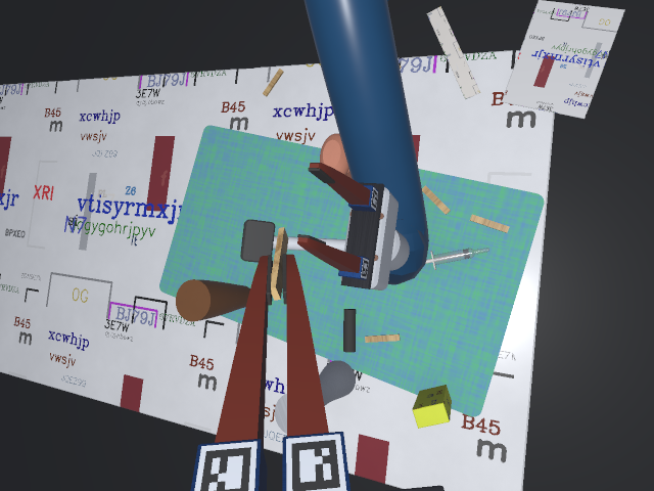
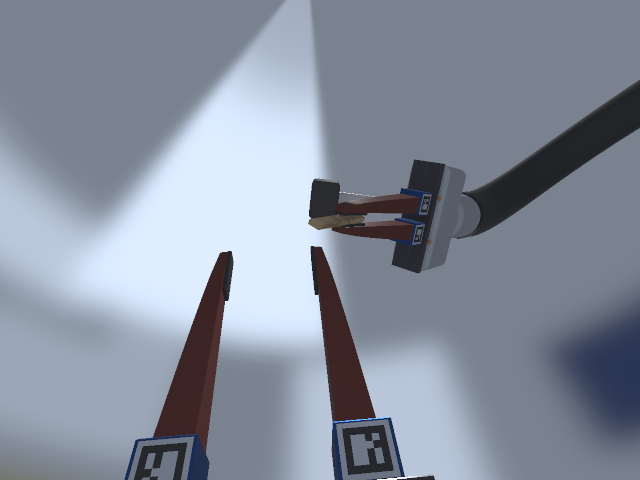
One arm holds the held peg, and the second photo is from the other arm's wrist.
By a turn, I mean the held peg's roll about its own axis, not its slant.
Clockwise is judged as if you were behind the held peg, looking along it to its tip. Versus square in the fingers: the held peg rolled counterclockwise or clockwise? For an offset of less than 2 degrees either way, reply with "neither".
counterclockwise
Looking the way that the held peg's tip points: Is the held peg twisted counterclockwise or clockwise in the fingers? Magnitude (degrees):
counterclockwise, 13 degrees
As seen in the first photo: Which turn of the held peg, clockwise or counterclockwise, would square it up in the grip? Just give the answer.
clockwise
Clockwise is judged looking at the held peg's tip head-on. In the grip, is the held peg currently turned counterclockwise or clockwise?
clockwise
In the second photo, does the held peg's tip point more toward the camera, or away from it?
toward
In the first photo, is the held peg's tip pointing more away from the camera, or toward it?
away
